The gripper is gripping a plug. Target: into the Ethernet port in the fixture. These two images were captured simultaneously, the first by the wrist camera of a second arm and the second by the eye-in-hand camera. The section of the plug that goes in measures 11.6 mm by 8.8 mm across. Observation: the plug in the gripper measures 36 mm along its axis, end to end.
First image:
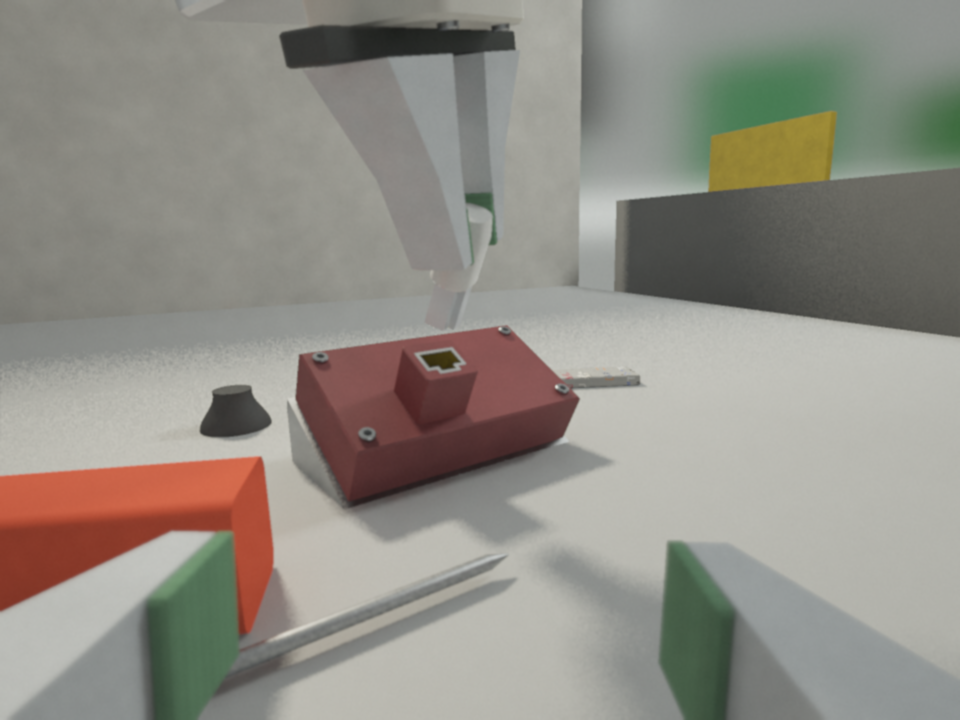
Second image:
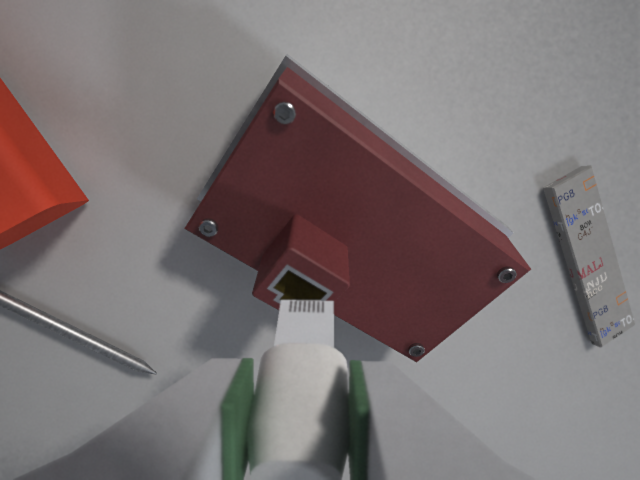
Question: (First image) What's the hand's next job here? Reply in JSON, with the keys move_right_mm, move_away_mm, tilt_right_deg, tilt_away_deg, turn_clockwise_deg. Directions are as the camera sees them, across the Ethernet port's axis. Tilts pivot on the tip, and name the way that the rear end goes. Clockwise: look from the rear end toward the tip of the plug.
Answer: {"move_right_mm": 2.6, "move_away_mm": -3.5, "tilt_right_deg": -2, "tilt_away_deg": 0, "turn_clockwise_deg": 35}

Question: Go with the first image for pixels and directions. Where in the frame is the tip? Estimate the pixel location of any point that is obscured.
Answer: (441, 320)

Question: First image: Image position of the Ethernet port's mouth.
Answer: (440, 358)

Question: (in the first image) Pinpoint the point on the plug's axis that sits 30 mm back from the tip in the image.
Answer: (466, 233)

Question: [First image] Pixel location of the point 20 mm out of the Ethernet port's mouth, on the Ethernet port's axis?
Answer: (454, 305)

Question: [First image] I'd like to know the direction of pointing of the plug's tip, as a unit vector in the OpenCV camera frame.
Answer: [-0.28, 0.78, 0.56]

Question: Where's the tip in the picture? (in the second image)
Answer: (307, 310)

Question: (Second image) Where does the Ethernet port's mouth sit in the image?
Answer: (300, 290)

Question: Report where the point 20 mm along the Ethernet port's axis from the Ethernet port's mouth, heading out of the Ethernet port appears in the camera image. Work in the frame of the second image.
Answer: (293, 348)

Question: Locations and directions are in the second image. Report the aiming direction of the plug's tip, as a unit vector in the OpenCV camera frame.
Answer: [0.01, -0.54, 0.84]

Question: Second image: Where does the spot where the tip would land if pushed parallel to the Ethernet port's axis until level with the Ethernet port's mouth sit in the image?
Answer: (310, 279)

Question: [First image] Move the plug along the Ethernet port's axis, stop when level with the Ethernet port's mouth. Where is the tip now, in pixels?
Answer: (434, 350)

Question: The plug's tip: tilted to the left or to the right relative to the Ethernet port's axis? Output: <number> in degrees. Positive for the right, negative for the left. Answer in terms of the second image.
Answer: -1
